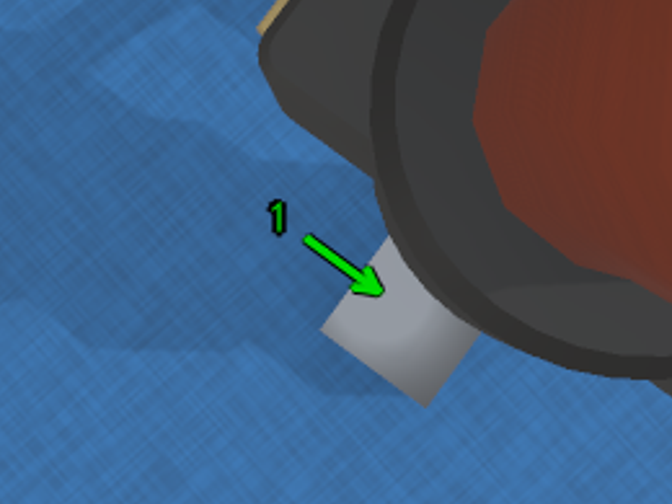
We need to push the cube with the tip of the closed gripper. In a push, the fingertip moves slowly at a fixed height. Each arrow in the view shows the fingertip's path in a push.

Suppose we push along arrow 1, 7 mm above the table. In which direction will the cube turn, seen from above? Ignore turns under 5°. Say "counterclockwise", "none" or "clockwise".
none
